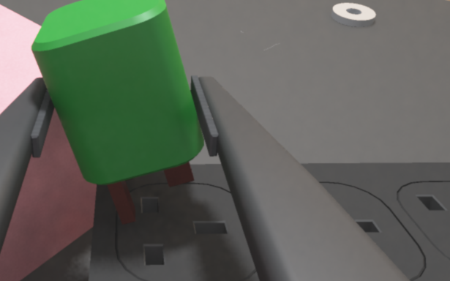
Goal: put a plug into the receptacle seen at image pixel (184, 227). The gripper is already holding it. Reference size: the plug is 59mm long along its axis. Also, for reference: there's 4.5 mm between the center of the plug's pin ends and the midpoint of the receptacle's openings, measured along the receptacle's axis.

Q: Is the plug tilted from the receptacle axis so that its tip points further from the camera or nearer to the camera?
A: further

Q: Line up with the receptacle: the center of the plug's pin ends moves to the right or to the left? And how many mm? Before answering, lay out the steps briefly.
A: Tip at (158, 187), receptacle at (184, 227)
Gap along the axis ≈ 4.5 mm
Pushed straight in, it lands at (157, 199)
Its miss has a component of 28.1 px to the left
Scale that way ≈ 3.32 px/mm
Offset = 28.1 / 3.32 = 8.5 mm
=> right, 8.5 mm

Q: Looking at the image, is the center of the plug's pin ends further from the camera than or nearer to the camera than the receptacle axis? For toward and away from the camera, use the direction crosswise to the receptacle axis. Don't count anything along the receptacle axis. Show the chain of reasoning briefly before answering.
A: Tip at (158, 187), receptacle at (184, 227)
Gap along the axis ≈ 4.5 mm
Pushed straight in, it lands at (157, 199)
Its miss has a component of 26.4 px further from the camera
Scale that way ≈ 2.06 px/mm
Offset = 26.4 / 2.06 = 12.8 mm
=> further

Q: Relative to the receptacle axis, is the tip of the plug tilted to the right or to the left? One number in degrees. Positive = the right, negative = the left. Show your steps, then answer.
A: Tip at (158, 187)
50 mm back along its center line: (108, 40)
If it were straight, that would be at (162, 32)
The difference has a component of 53.2 px to the left
At about 3.66 px/mm, that's 53.2 / 3.66 = 14.5 mm
Its back end leans asin(14.5 / 50) = 17° that way, so its tip points to the right
=> 17

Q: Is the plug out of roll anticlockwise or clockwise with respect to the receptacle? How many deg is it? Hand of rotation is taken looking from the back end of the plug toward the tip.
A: 0°

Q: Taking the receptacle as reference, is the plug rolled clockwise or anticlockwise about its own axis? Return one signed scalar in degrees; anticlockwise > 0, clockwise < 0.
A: 0
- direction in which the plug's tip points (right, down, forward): [0.29, 0.88, 0.38]
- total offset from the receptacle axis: 15.4 mm
